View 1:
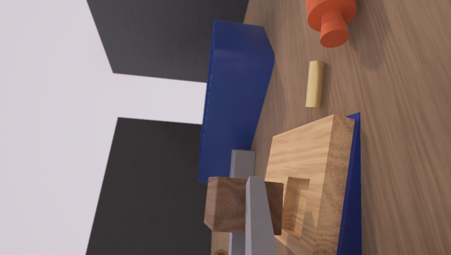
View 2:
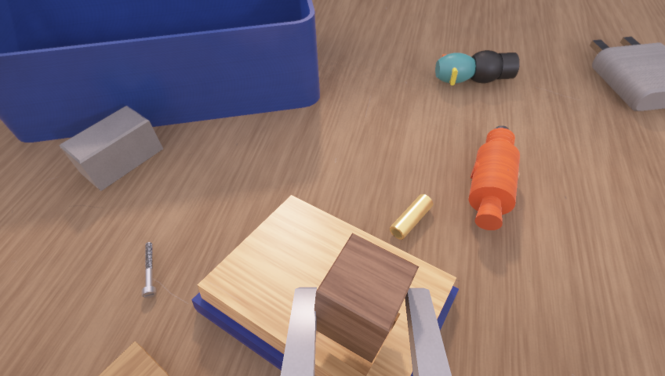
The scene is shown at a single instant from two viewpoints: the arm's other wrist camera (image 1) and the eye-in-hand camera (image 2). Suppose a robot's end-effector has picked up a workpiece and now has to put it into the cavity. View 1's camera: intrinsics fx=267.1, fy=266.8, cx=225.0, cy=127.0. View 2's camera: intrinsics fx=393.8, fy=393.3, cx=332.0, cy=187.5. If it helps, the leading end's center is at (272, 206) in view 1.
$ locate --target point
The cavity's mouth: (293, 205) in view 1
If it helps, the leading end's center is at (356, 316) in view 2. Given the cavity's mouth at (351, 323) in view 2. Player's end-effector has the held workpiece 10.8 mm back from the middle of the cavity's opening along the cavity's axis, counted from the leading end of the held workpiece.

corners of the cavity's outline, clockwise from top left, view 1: (288, 176), (310, 178), (300, 241), (279, 227)
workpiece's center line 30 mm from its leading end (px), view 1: (210, 201)
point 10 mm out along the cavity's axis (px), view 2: (353, 309)
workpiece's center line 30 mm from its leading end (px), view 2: (369, 278)
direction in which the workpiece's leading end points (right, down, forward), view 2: [-0.08, 0.62, 0.78]
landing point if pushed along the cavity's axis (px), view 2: (353, 332)
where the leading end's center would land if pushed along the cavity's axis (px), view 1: (294, 211)
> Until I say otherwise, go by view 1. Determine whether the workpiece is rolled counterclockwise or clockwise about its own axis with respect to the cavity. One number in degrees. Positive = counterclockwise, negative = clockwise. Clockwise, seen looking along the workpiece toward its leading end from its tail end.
+4
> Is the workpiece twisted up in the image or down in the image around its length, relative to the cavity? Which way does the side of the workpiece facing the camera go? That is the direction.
up
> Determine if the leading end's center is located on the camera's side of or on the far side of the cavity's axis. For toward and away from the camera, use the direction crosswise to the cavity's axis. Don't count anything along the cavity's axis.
camera's side
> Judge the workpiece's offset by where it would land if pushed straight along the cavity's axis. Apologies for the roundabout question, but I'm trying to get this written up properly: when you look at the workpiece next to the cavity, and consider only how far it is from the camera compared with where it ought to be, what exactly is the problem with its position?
It's too close to the camera
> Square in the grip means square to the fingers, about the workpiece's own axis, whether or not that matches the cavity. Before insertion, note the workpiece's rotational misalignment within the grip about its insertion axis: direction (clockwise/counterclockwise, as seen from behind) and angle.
Clockwise, 28°
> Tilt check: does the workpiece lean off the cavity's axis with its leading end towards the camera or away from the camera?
away
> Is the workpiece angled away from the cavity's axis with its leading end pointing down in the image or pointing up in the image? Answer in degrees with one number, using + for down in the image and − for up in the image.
-7
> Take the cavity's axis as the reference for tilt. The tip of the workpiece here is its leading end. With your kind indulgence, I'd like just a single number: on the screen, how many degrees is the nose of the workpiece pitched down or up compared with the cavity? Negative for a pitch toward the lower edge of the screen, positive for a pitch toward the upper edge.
+7°
